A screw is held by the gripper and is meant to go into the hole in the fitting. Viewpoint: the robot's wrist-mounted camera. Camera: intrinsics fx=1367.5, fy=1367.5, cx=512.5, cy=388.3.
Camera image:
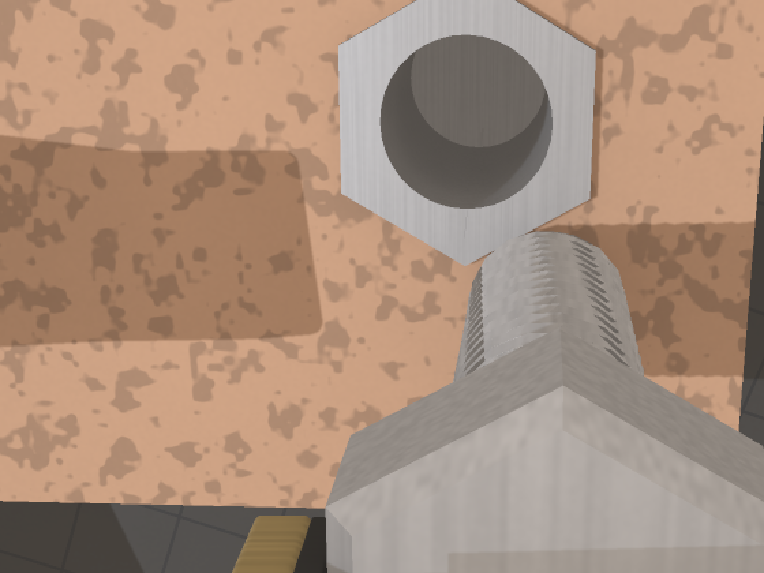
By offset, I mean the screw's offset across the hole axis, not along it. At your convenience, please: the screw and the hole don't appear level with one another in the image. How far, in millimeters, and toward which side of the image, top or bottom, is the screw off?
Toward the bottom, 22 mm
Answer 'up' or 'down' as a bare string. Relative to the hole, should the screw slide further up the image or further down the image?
up
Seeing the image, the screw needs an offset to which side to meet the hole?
The left
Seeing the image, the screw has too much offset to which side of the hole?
The right
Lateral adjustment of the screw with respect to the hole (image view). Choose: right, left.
Left
